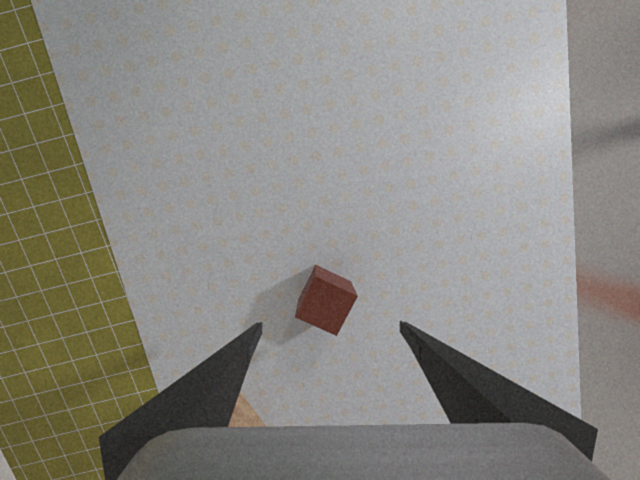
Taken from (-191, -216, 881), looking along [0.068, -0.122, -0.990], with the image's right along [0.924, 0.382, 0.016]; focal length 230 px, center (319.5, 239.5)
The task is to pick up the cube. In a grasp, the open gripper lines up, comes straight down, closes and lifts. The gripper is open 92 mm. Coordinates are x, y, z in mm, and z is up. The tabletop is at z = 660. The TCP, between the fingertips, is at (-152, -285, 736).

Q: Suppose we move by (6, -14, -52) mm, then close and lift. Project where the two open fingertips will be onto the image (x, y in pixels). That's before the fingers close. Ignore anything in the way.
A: (276, 312) and (377, 311)

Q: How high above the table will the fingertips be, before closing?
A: 24 mm

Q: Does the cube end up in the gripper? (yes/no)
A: yes

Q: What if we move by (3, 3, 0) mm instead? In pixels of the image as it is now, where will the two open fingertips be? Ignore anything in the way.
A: (267, 324) and (404, 323)

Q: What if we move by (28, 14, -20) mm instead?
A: (310, 310) and (430, 309)

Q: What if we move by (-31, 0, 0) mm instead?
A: (218, 310) and (357, 309)

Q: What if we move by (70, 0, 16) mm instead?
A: (363, 379) and (509, 378)
